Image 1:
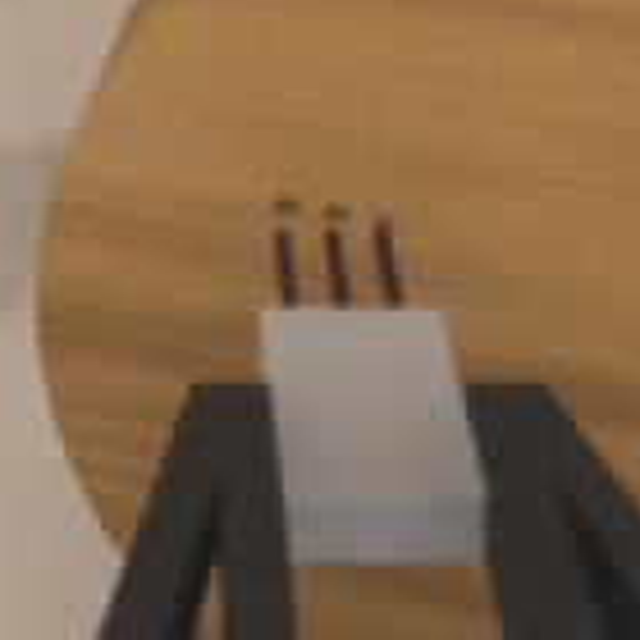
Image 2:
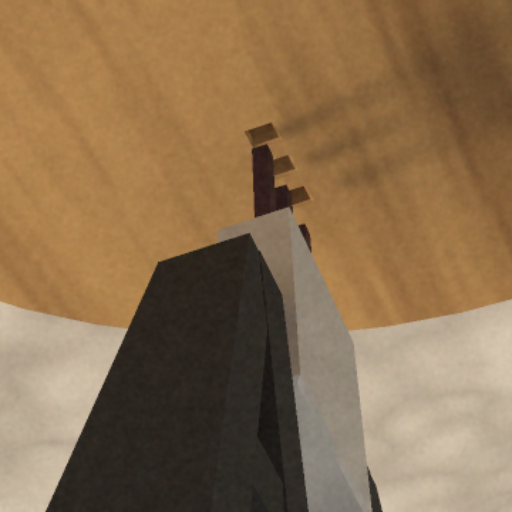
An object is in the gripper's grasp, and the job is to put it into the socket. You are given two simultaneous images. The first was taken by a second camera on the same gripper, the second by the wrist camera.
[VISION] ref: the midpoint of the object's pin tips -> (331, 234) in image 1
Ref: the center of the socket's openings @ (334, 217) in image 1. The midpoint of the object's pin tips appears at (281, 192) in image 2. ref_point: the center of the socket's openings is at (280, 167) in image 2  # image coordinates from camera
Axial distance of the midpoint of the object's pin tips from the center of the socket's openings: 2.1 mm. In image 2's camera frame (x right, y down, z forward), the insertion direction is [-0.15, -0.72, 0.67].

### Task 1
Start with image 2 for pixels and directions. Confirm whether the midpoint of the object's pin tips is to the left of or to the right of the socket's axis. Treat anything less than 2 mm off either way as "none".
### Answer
none
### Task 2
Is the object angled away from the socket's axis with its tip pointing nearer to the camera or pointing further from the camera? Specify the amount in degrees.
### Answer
Further, 13.6°
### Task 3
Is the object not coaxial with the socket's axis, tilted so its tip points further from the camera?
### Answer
Yes
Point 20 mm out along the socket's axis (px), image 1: (292, 446)
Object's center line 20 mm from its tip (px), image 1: (372, 475)
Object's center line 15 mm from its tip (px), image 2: (291, 349)
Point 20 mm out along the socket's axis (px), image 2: (328, 427)
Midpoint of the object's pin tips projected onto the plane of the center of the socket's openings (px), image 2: (277, 169)
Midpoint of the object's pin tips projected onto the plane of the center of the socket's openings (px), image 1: (334, 214)
